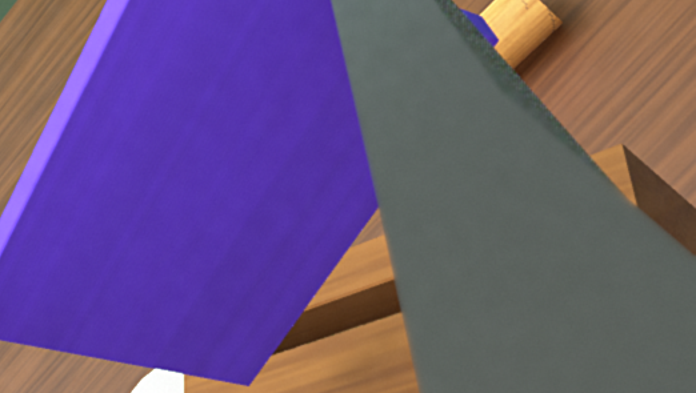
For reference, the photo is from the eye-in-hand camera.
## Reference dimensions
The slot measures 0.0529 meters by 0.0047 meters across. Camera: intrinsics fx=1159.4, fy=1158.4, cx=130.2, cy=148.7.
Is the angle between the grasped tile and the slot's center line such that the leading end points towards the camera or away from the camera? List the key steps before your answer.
If it were straight, the grasped tile would be seen about 43° from end-on
It's seen about 57° from end-on
Its tail end leans 57 - 43 = 14° away from the camera, so its leading end points towards the camera
Final answer: towards
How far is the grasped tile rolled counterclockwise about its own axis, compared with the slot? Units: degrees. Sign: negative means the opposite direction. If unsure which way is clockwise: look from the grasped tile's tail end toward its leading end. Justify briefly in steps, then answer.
Across its leading end, its midline runs from (246, 372) to (492, 28)
Matched to the slot, that would run from (235, 307) to (521, 98)
So it's rolled about 21° counterclockwise
Final answer: 21
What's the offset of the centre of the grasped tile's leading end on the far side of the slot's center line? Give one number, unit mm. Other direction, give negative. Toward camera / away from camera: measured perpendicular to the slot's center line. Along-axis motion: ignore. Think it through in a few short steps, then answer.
Leading end at (355, 219), slot at (386, 298)
Gap along the axis ≈ 18.5 mm
Pushed straight in, it lands at (447, 275)
Its miss has a component of 40.3 px towards the camera
Scale that way ≈ 6.6 px/mm
Offset = 40.3 / 6.6 = 6.1 mm
Final answer: -6.1
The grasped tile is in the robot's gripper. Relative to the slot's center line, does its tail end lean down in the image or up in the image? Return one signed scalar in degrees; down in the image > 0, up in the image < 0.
14
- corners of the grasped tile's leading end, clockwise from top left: (483, 16), (500, 40), (250, 386), (242, 359)
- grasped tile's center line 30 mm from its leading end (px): (110, 155)
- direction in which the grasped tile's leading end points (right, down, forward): [0.90, 0.24, 0.37]
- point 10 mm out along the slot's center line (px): (338, 270)
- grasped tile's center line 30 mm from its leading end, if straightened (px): (169, 104)
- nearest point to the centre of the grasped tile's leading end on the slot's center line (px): (293, 245)
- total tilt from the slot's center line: 19 degrees
